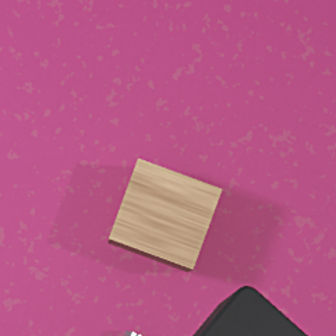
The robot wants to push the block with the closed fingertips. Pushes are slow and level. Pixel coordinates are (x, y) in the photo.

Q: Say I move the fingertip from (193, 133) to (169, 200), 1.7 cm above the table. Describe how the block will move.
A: It slides along with almost no turn.
